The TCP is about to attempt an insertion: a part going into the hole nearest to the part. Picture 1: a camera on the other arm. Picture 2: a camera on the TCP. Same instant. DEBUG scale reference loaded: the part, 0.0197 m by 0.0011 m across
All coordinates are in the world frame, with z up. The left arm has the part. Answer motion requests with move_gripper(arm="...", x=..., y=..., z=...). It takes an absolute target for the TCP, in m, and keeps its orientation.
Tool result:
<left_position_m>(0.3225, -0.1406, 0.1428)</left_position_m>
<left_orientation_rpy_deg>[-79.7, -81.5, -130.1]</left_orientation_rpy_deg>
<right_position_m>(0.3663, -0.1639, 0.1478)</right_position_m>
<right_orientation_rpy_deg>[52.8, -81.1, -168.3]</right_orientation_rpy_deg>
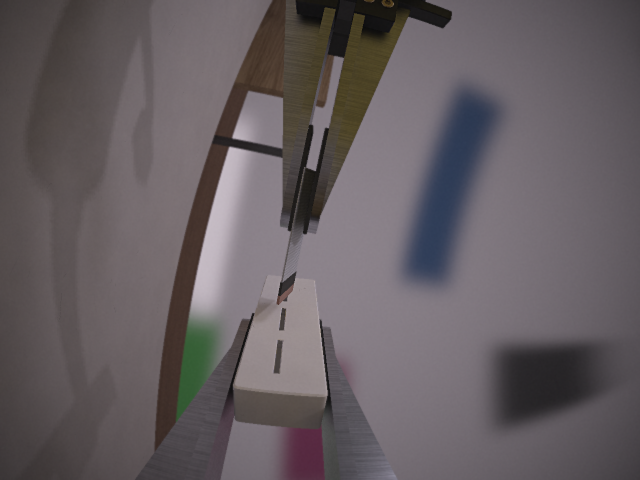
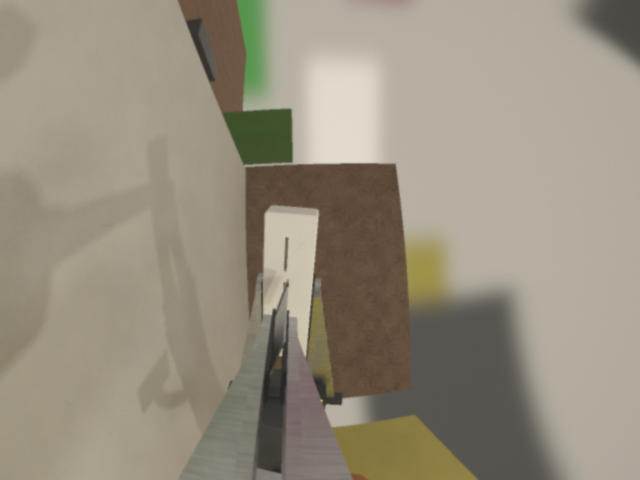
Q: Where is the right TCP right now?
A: (0.3663, -0.1639, 0.1478)
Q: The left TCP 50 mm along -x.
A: move_gripper(arm="left", x=0.2725, y=-0.1406, z=0.1428)
